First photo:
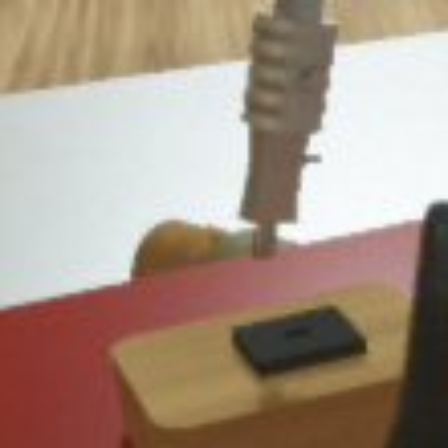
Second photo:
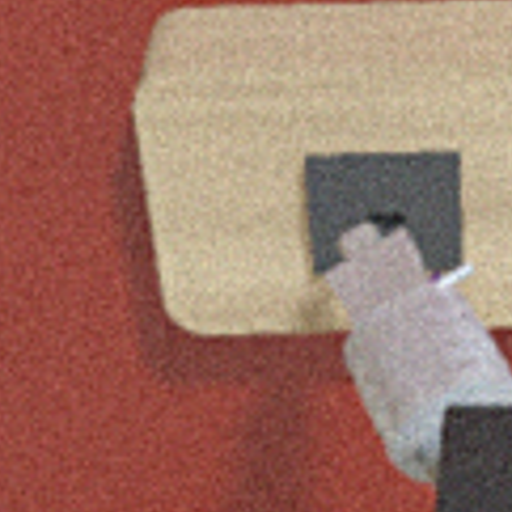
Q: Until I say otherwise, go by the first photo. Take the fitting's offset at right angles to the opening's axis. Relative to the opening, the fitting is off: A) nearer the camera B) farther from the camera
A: B
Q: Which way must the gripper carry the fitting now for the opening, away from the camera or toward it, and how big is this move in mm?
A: Toward the camera, 4.3 mm.
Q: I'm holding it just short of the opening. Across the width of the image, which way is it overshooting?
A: To the left.
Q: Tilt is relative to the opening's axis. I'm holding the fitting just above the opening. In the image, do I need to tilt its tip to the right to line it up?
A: Yes
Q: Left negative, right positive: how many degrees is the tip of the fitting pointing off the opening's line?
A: -16°
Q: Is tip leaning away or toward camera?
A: toward
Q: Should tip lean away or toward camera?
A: away
